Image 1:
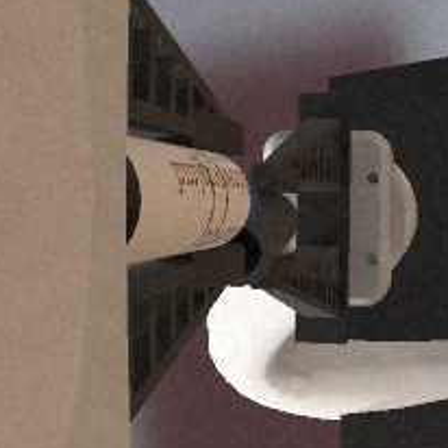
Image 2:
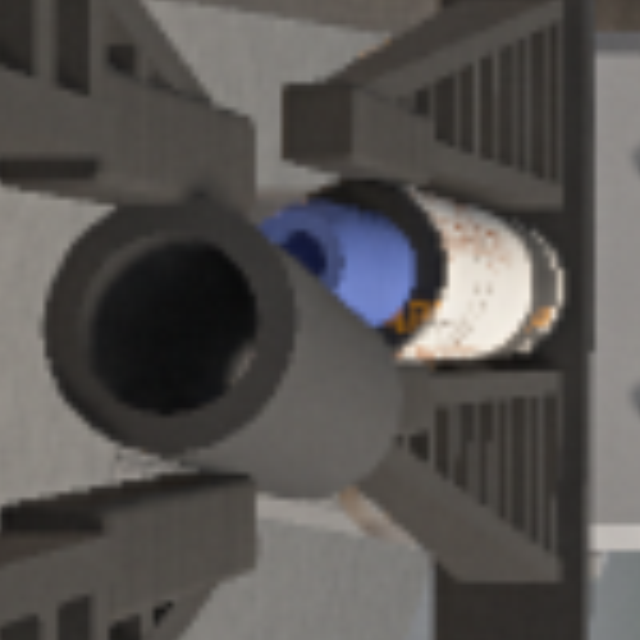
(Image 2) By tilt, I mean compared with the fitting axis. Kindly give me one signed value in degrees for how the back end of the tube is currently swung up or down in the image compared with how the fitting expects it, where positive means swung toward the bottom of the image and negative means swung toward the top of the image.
-7°

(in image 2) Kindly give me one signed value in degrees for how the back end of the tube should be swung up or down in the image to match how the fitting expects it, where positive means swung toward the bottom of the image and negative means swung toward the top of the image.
+7°

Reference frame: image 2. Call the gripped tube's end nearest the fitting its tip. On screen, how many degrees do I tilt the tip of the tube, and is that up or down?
7°, up

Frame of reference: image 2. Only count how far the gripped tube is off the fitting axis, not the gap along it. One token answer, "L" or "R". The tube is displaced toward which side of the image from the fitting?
R

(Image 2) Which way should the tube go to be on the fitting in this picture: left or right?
left

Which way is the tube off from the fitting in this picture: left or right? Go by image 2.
right

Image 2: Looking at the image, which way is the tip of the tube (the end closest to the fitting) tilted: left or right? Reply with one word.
left

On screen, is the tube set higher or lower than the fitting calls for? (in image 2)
lower
